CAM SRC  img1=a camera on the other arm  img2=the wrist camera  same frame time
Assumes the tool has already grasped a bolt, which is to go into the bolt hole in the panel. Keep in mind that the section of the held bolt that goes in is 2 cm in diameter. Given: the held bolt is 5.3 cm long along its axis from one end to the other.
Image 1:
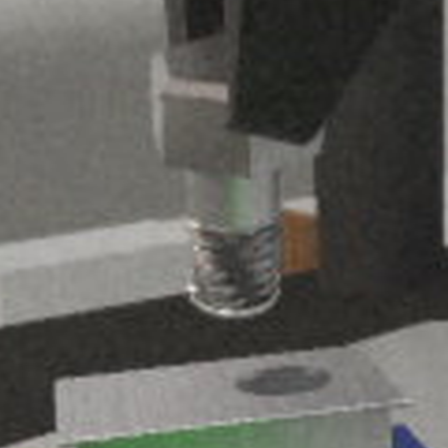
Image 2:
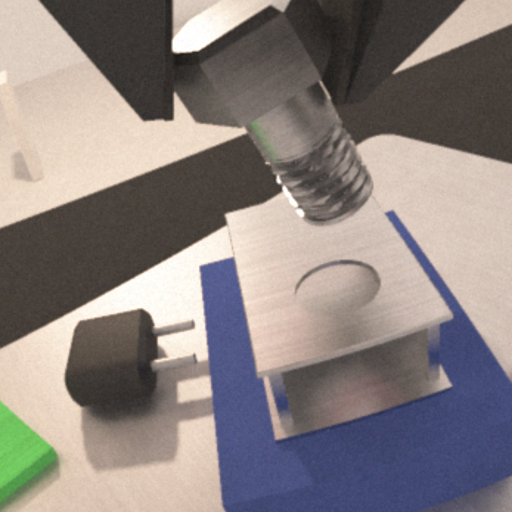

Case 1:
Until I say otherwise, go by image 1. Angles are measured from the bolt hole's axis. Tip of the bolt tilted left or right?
Left
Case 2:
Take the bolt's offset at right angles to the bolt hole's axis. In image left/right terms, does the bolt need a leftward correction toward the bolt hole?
No
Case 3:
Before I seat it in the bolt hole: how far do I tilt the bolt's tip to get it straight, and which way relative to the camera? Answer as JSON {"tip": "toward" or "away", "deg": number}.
{"tip": "toward", "deg": 16}
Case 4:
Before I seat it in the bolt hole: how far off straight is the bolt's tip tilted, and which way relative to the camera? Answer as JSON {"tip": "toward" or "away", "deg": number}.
{"tip": "away", "deg": 16}
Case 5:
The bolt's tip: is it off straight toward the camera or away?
Away, by 16°.
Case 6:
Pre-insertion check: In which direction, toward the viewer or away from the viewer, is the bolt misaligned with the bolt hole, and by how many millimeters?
Away from the viewer, 3.8 mm
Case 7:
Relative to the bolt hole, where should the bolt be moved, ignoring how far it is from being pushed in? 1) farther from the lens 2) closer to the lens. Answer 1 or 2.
2
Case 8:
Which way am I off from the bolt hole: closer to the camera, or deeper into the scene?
Deeper into the scene.
